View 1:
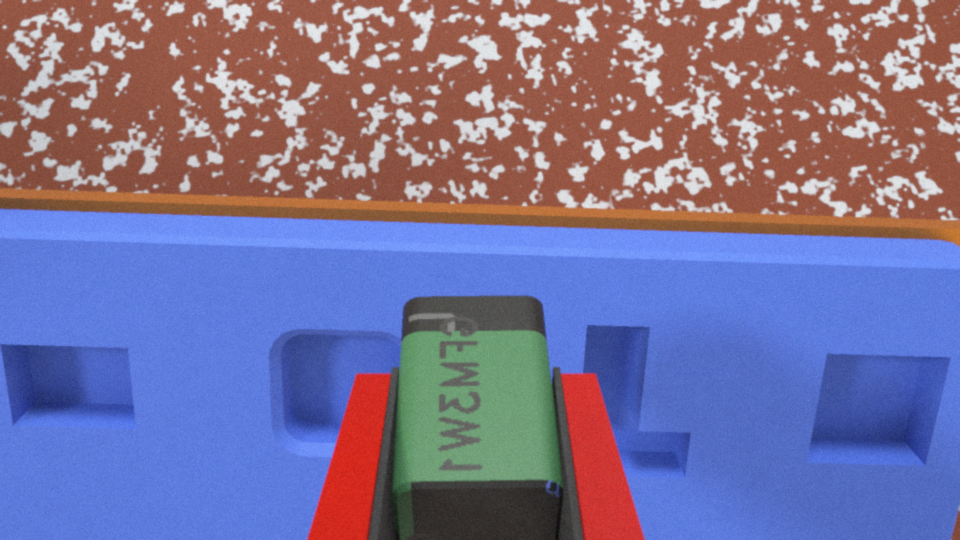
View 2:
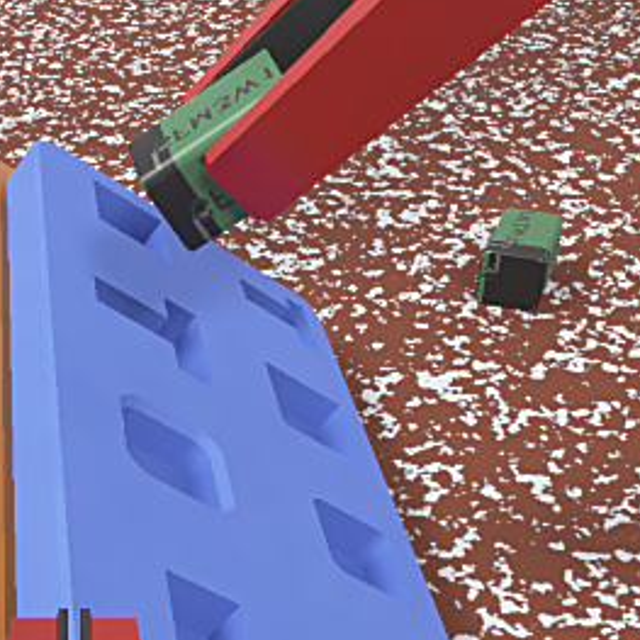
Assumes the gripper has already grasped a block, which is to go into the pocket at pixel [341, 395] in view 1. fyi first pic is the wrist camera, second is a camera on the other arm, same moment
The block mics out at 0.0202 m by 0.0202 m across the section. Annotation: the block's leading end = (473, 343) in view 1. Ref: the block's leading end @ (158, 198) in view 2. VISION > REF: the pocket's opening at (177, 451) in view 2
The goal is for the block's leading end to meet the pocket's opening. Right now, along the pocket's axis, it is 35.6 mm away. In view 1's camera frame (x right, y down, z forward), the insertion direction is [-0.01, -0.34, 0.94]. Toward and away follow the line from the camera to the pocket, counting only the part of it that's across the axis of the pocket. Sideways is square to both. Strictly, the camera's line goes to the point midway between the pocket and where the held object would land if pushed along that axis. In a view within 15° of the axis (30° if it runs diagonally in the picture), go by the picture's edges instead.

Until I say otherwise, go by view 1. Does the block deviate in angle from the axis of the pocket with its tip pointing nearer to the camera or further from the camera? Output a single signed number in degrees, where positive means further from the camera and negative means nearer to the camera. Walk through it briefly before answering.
Tip at (473, 343)
30 mm back along its center line: (477, 514)
If it were straight, that would be at (473, 447)
The difference has a component of 75.0 px further from the camera
At about 7.16 px/mm, that's 75.0 / 7.16 = 10.5 mm
Its rear end leans asin(10.5 / 30) = 20° that way, so its tip points nearer to the camera
Final answer: -20

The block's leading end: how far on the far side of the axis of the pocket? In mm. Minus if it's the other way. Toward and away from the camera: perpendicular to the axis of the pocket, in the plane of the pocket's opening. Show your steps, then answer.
View 1: tip at (473, 343), pocket at (341, 395)
View 2: tip at (158, 198), pocket at (177, 451)
Let g be the gap along the axis, d the offset away from view 1's camera, and s the offset to the right in view 1
s ≈ 20.4 mm
In view 1 it looks -12.4 mm out along the axis: 0.48 g + 0.87 d - 0.1 s = -12.4
In view 2 it looks 35.5 mm out along the axis: 0.9 g + 0.16 d + 0.4 s = 35.5
Solving: g = 36.0 mm, d = -31.8 mm
Final answer: -31.8

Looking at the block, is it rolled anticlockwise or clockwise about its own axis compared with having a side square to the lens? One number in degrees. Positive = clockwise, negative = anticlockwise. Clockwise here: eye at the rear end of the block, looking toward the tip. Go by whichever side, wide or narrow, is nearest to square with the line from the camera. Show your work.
Across its tip, its midline runs from (409, 343) to (536, 342)
Square to the camera, that would run from (409, 344) to (536, 341)
So it's rolled about 1° clockwise
Final answer: 1

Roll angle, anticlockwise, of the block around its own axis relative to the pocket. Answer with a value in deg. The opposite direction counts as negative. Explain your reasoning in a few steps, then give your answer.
Across its tip, its midline runs from (409, 343) to (536, 342)
Matched to the pocket, that would run from (409, 342) to (536, 344)
So it's rolled about 2° anticlockwise
Final answer: 2

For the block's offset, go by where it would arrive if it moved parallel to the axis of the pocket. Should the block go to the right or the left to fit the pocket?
It should go to the left.

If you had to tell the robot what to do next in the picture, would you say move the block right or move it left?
I'd say move it left.

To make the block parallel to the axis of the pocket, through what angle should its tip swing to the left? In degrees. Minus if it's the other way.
-4

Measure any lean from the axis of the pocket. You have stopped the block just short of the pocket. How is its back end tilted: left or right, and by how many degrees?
Right, 4°

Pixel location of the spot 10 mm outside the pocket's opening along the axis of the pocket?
(334, 420)

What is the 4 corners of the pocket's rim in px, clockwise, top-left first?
(278, 337), (403, 341), (402, 450), (282, 446)

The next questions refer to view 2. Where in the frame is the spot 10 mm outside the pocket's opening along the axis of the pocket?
(206, 418)

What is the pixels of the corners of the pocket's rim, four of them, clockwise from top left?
(125, 394), (213, 441), (230, 511), (136, 462)

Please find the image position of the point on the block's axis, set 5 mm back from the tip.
(179, 184)

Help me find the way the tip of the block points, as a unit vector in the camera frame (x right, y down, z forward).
[-0.82, 0.49, 0.30]

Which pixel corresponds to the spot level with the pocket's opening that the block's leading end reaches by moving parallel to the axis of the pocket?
(60, 327)

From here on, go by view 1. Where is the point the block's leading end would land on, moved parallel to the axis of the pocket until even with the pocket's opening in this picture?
(472, 264)
